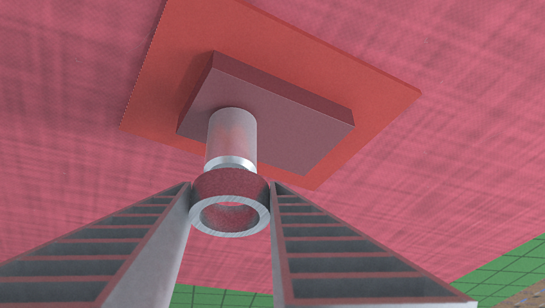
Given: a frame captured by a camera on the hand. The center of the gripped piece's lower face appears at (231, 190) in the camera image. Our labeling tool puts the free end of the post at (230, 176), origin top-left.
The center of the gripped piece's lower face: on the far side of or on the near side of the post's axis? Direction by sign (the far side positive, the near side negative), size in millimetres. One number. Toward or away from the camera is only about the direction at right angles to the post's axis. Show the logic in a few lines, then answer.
Leading end at (231, 190), post at (230, 176)
Gap along the axis ≈ 8.8 mm
Pushed straight on, it lands at (232, 172)
Its miss has a component of 3.9 px to the near side
Scale that way ≈ 1.48 px/mm
Offset = 3.9 / 1.48 = 2.6 mm
Final answer: -2.6
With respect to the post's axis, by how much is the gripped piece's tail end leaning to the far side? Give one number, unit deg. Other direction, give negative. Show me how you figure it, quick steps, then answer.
If it were straight, the gripped piece would be seen about 56° from end-on
It's seen about 56° from end-on
Its tail end leans 56 - 56 = 0°
Final answer: 0
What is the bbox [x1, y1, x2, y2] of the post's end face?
[208, 162, 251, 188]
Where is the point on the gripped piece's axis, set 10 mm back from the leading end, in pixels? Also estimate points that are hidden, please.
(229, 212)
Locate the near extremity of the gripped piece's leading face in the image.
(232, 166)
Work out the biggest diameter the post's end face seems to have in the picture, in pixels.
44 px
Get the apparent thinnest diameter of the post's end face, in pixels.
26 px
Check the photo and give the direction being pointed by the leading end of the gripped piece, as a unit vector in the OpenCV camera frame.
[-0.02, -0.77, 0.64]
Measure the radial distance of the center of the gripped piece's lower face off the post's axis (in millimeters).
2.8 mm
